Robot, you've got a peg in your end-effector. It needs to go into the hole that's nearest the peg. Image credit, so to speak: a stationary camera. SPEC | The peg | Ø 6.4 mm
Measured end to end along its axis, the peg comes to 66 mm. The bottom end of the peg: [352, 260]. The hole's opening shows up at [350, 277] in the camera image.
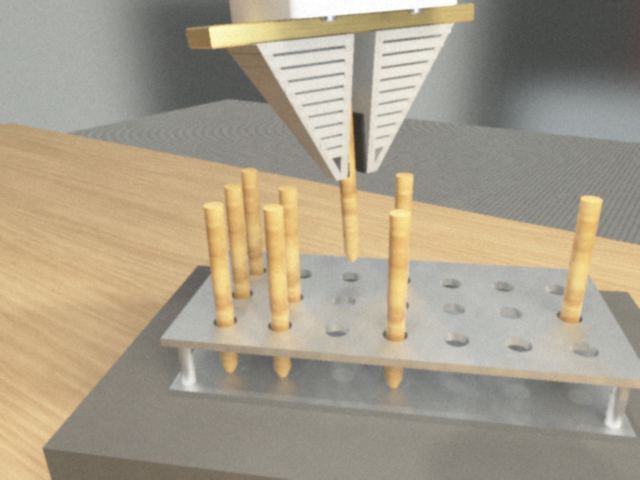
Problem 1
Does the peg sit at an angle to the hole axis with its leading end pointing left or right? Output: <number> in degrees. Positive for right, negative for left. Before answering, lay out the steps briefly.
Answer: Leading end at [352, 260]
30 mm back along its center line: [348, 189]
If it were straight, that would be at [352, 190]
The difference has a component of 4.8 px left
At about 2.59 px/mm, that's 4.8 / 2.59 = 1.9 mm
Its rear end leans asin(1.9 / 30) = 4° that way, so its leading end points right
So: 4

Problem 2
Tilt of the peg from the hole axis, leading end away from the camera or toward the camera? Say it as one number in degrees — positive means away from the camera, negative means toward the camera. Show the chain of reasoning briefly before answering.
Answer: If it were straight, the peg would be seen about 64° from end-on
It's seen about 66° from end-on
Its rear end leans 66 - 64 = 2° away from the camera, so its leading end points toward the camera
So: -2

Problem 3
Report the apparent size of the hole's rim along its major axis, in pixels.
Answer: 21

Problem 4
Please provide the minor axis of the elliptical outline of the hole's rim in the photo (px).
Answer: 9

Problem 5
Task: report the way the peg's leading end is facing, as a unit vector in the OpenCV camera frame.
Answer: [0.08, 0.92, 0.38]

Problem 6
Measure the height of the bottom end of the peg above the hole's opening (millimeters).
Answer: 8.3

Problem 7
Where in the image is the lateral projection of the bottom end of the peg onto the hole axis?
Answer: [350, 259]

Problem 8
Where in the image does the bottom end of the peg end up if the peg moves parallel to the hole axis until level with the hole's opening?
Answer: [352, 278]
